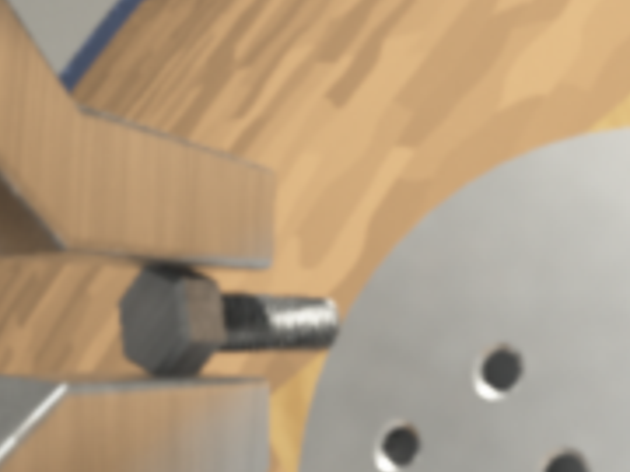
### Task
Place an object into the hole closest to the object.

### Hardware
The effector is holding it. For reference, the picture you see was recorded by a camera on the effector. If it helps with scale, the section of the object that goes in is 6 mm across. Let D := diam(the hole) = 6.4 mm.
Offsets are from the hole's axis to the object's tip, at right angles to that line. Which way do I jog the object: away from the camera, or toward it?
toward

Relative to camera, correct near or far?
Near

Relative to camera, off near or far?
Far

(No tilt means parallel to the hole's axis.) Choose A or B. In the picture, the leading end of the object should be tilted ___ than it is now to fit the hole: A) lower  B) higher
A

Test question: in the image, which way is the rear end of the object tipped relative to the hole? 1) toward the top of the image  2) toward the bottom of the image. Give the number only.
2

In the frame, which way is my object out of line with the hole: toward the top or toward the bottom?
bottom
